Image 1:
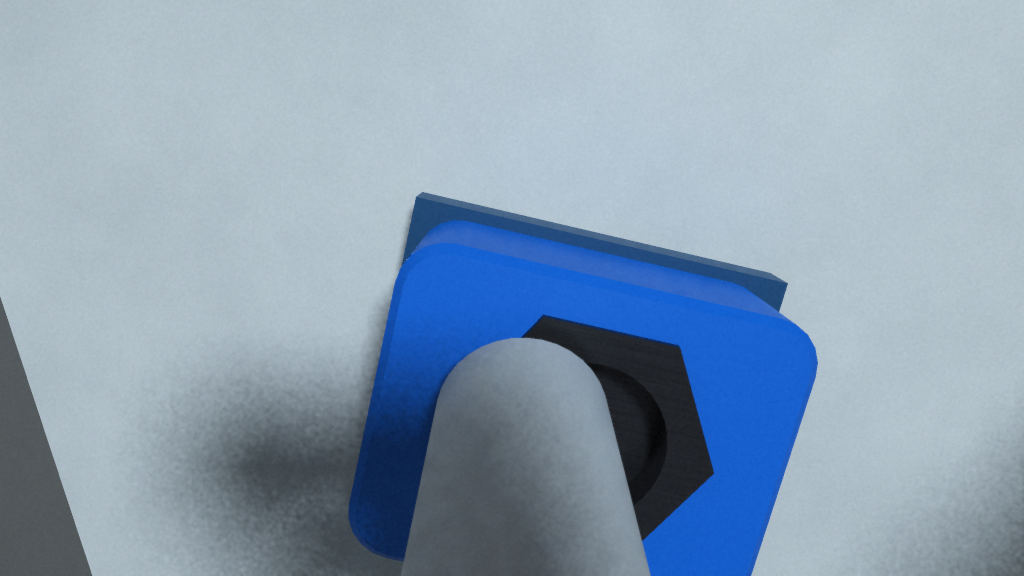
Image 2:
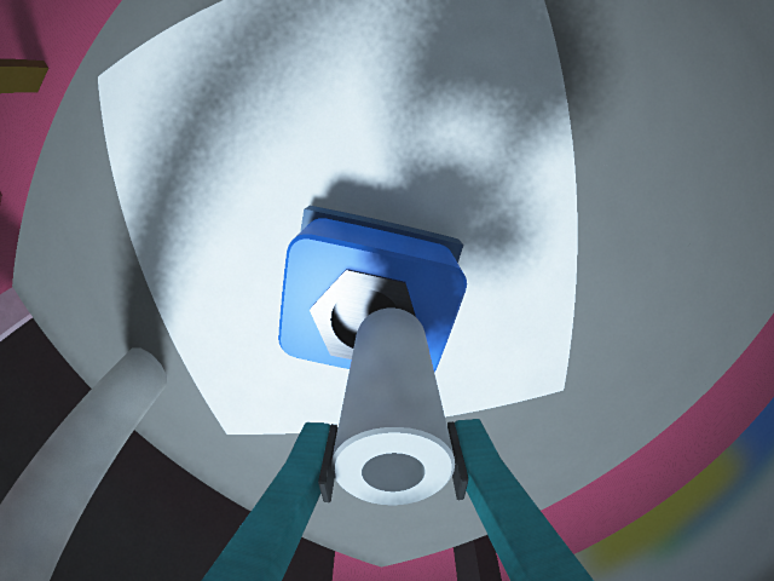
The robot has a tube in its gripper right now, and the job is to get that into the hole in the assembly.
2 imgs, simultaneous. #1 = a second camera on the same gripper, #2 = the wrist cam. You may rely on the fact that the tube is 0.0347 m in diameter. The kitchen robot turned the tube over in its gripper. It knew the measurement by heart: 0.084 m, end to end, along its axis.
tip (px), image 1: (521, 418)
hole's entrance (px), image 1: (582, 444)
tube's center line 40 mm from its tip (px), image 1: (524, 538)
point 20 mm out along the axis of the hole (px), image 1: (591, 487)
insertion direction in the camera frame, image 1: [0.00, -0.20, 0.98]
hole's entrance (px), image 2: (365, 321)
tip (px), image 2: (390, 340)
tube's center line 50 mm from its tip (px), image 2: (392, 401)
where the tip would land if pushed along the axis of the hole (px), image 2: (390, 335)
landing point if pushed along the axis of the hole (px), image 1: (521, 409)
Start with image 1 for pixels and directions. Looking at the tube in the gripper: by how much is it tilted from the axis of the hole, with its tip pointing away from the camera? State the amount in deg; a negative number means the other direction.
-6
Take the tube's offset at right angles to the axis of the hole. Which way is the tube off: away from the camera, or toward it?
toward
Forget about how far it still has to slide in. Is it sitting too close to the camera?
Yes
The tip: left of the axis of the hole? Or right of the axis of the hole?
left
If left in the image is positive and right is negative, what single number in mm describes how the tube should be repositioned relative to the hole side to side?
-11.6 mm
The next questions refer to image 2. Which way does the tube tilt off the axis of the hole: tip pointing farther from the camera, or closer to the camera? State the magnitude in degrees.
farther, 6°
